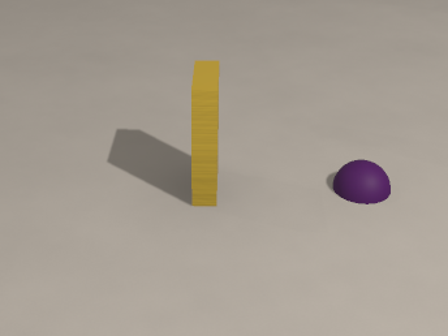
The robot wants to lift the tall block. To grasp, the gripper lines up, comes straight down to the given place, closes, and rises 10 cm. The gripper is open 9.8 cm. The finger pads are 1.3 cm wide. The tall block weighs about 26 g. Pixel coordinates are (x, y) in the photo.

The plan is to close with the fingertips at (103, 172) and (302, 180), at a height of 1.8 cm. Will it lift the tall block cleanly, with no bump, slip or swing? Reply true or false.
true
